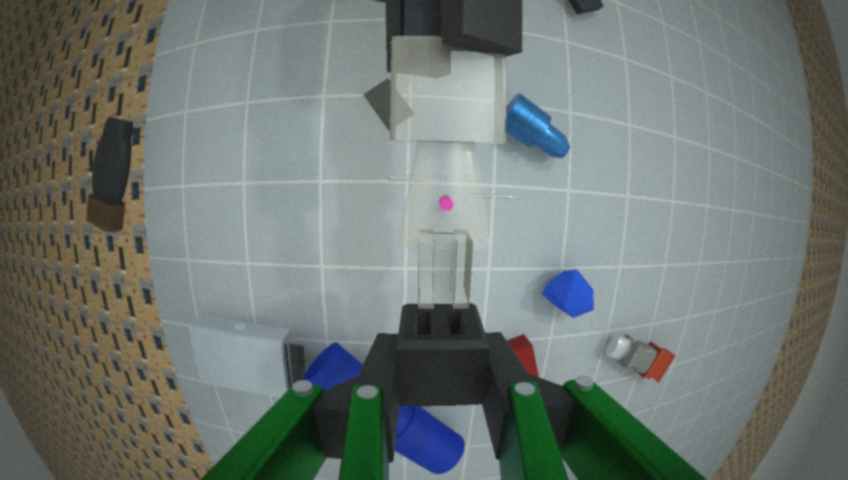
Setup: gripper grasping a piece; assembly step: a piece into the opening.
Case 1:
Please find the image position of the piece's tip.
(442, 298)

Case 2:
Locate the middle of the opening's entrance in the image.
(439, 321)

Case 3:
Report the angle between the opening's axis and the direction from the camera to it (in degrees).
60°

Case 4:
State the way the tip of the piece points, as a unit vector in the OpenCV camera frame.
[-0.01, 0.97, 0.26]

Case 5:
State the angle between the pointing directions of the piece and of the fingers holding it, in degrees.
1°

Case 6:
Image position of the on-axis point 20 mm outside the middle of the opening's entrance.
(441, 255)

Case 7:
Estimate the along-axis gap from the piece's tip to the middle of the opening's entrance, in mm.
7 mm

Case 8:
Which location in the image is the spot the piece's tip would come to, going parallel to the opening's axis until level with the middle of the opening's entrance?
(441, 320)

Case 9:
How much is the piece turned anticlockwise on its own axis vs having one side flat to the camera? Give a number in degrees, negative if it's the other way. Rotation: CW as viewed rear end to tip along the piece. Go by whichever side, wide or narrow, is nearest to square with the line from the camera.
4

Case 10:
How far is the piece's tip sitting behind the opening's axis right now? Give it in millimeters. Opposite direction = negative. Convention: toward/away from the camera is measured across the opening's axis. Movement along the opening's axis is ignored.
1

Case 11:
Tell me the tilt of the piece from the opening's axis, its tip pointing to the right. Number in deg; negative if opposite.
-1

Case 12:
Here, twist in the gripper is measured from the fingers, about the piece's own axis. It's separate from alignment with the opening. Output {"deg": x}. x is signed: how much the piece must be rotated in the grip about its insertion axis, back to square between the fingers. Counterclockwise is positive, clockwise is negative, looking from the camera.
{"deg": 31}

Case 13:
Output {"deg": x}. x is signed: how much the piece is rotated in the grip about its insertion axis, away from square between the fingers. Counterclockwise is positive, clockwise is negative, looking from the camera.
{"deg": -31}
